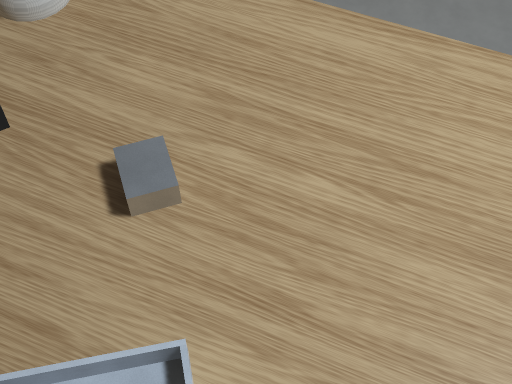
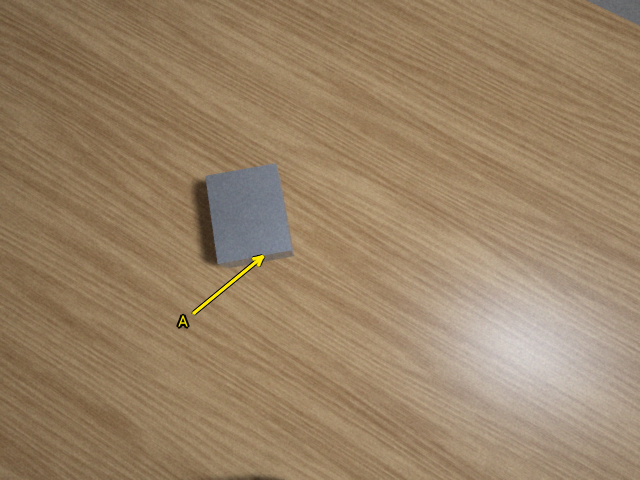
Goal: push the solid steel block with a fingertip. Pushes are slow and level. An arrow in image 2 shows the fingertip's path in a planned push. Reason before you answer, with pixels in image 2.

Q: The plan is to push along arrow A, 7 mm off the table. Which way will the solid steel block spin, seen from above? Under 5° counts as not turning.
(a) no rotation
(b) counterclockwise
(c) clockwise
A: Center of mass: [251, 217]
Path: [193, 313] to [262, 256]
Looking along the push, its line passes 19 mm right of the center of mass.
Pushing on the right turns it counterclockwise.
Answer: b
